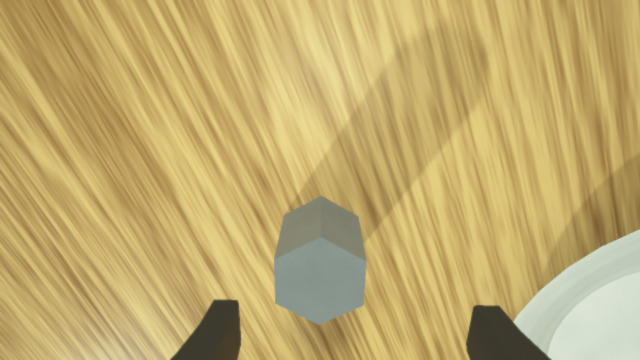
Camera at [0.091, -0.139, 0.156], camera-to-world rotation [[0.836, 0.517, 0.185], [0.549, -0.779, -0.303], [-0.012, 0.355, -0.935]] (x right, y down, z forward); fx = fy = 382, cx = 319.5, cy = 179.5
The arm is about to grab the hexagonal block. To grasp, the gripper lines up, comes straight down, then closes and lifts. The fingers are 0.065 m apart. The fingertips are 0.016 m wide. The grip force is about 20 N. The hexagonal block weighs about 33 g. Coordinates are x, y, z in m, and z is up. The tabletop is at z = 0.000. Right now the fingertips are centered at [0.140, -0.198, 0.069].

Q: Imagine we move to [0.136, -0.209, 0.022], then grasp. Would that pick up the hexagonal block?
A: Yes

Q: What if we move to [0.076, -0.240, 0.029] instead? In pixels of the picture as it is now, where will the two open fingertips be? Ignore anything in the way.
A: [62, 245] and [232, 248]

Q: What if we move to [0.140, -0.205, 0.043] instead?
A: [246, 281] and [430, 285]

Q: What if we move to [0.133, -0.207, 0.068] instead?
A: [202, 328] and [427, 333]

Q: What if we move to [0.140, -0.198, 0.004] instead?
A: [270, 218] and [417, 221]

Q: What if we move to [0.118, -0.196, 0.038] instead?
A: [206, 224] and [393, 228]
